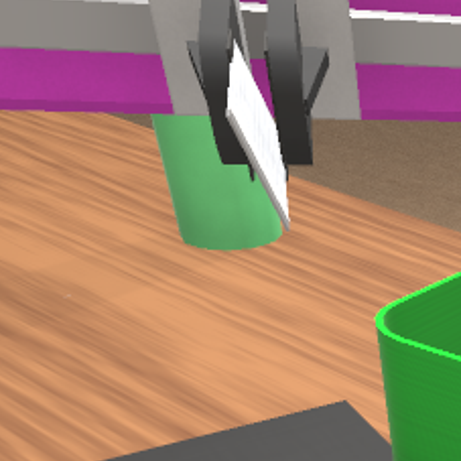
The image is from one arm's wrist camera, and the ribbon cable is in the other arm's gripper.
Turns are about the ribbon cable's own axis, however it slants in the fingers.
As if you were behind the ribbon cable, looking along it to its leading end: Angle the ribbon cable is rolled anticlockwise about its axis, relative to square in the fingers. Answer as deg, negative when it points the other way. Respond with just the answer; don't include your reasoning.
-17.7
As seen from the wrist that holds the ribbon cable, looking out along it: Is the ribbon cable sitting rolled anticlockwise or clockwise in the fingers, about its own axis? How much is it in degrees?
clockwise, 17.7 degrees
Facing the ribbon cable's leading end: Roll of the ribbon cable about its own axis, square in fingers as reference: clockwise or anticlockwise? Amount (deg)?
anticlockwise, 17.7 degrees
